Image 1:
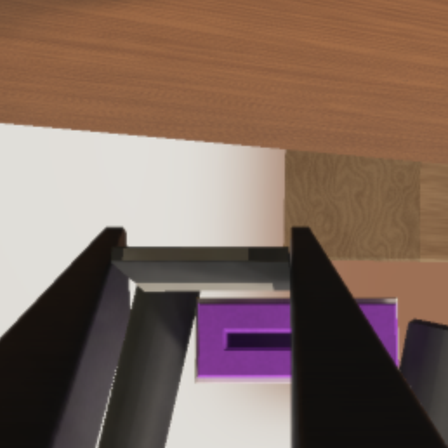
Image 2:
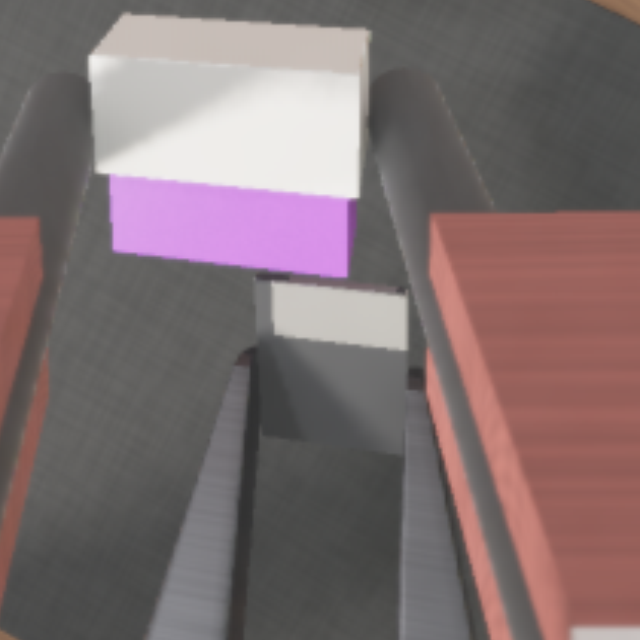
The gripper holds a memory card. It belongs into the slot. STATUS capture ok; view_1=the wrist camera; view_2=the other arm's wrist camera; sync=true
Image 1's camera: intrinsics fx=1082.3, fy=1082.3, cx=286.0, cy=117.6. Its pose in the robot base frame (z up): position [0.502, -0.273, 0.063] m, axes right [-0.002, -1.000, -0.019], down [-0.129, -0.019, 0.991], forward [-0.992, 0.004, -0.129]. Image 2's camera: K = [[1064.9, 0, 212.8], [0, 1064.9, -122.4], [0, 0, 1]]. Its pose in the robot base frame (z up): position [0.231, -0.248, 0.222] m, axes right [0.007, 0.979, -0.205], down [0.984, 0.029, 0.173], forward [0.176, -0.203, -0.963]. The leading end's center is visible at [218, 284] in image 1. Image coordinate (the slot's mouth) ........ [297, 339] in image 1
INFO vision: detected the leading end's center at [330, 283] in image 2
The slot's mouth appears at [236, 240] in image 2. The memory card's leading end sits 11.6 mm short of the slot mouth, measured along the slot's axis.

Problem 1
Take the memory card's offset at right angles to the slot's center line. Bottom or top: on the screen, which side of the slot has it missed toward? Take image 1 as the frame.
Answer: top

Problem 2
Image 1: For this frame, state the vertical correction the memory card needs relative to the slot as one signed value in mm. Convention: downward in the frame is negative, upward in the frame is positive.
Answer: -9 mm

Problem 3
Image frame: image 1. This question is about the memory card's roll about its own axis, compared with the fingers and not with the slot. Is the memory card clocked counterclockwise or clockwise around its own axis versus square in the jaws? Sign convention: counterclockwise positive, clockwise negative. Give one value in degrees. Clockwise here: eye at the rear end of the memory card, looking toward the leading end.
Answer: 0
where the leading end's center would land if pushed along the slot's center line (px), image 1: [222, 288]
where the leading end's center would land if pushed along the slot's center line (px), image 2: [330, 218]
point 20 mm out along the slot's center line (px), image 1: [298, 338]
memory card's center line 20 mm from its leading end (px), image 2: [332, 384]
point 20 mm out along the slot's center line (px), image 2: [238, 354]
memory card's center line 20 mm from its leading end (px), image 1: [207, 267]
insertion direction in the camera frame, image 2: [-0.02, -0.97, -0.25]

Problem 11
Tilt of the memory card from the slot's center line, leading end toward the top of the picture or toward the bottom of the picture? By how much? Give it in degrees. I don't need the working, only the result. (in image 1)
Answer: 4° down

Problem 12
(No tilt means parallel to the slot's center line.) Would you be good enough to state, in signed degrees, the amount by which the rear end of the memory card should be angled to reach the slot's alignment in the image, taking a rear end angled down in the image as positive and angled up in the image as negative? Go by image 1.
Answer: +4°
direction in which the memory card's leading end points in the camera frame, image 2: [-0.05, -0.95, -0.32]
